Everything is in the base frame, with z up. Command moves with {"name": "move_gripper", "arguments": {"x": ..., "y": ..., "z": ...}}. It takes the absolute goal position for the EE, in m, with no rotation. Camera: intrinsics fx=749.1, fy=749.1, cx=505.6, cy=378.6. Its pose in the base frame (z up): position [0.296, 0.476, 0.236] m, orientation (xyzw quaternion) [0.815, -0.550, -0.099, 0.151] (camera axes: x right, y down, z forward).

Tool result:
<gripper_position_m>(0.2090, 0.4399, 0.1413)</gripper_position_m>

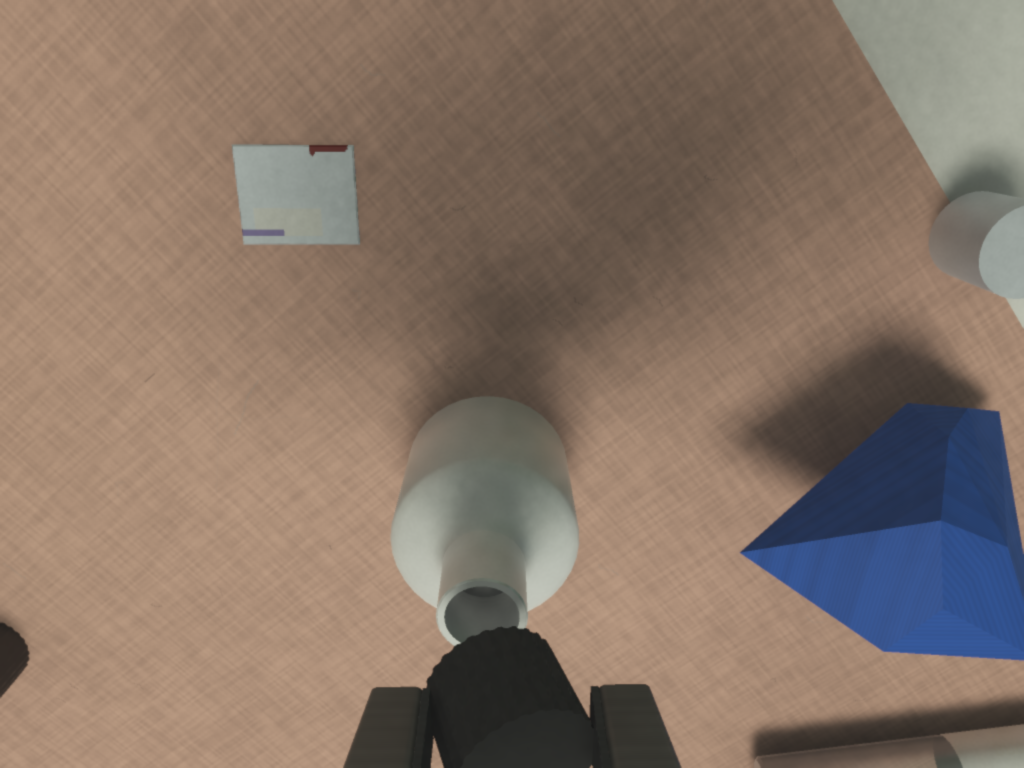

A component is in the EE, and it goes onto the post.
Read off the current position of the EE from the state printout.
(0.2090, 0.4399, 0.1413)
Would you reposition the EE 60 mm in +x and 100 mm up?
{"name": "move_gripper", "arguments": {"x": 0.2690, "y": 0.4399, "z": 0.2413}}
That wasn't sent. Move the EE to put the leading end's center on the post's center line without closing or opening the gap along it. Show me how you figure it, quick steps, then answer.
Now at (0.2090, 0.4399, 0.1413)
Move by (-0.0042, 0.0004, 0.0000)
x: 0.2090 - 0.0042 = 0.2048
y: 0.4399 + 0.0004 = 0.4403
z: 0.1413 + 0.0000 = 0.1413
Final answer: {"name": "move_gripper", "arguments": {"x": 0.2048, "y": 0.4403, "z": 0.1413}}
